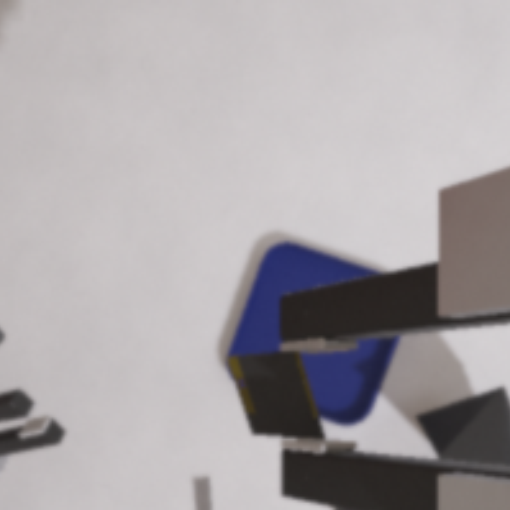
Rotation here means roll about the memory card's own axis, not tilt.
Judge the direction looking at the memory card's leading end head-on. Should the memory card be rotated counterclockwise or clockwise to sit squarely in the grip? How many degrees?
21 deg counterclockwise

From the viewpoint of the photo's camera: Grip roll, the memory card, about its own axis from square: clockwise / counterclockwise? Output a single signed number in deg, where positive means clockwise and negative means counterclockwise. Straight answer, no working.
-21
